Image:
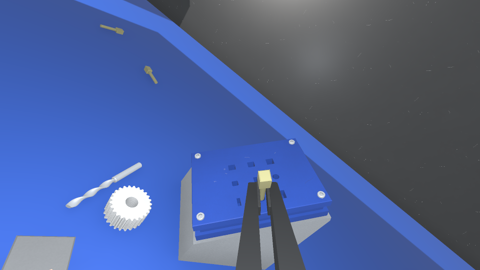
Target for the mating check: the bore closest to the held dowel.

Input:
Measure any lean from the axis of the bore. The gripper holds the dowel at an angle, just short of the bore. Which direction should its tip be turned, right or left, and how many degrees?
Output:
Right, 2.6 degrees
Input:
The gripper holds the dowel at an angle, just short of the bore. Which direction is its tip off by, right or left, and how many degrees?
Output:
Left, 2.6 degrees
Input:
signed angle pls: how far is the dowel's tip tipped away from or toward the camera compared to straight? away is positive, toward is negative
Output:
+16.5°
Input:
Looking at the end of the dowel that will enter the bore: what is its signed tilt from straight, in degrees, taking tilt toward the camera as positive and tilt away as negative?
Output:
-16.5°
